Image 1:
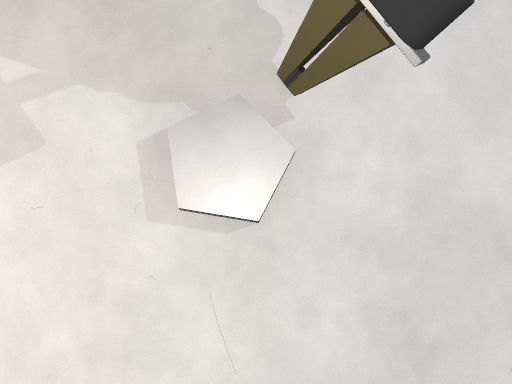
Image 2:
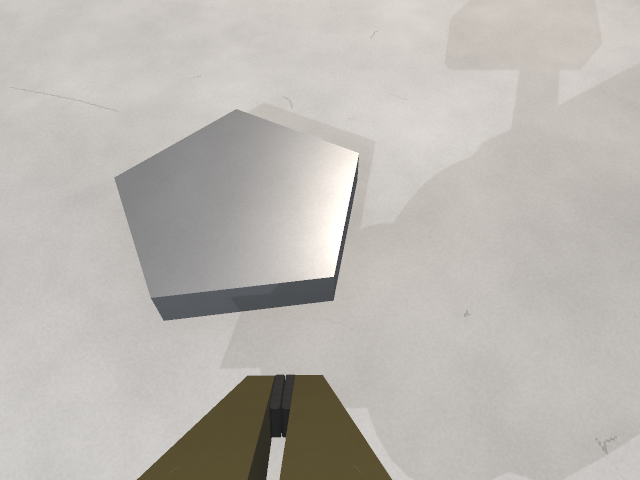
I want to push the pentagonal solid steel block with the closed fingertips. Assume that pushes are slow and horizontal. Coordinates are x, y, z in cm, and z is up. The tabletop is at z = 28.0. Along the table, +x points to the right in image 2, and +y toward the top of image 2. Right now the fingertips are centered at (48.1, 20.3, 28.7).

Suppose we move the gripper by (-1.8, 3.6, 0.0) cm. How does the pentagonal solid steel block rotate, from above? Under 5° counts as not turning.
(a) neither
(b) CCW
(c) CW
c

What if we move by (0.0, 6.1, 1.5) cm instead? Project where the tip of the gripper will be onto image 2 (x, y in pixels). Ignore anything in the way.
(290, 169)

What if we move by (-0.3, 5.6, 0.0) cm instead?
(283, 212)
